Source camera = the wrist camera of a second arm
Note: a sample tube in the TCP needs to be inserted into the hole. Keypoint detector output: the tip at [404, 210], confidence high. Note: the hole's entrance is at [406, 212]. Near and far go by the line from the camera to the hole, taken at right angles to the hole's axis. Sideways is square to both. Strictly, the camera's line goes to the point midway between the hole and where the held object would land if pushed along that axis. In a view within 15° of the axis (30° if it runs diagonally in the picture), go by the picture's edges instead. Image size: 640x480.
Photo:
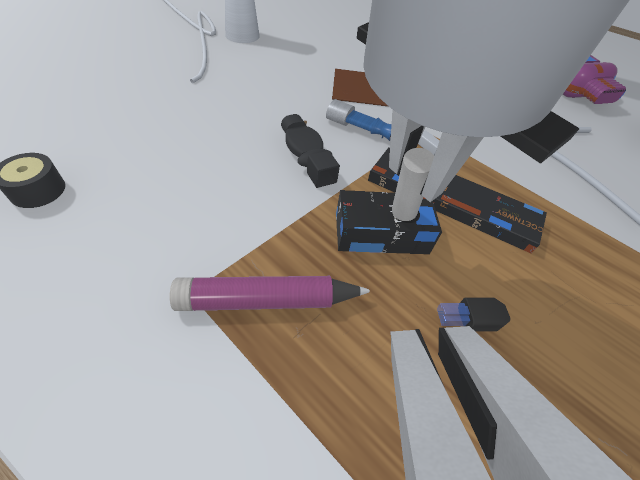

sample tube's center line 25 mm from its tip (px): [411, 188]
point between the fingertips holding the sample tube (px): [414, 181]
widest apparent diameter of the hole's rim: 28 px
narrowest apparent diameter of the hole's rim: 19 px
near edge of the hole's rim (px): [402, 221]
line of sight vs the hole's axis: 46°
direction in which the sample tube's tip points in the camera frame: [0.06, 0.44, 0.90]
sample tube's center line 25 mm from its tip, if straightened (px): [416, 182]
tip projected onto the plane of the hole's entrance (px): [403, 212]
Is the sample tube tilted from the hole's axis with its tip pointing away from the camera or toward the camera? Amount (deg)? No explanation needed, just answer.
away, 14°
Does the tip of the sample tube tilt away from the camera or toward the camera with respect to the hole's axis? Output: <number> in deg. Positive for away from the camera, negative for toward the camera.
14
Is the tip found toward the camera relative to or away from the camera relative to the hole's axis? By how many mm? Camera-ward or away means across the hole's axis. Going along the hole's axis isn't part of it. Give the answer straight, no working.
toward, 1 mm
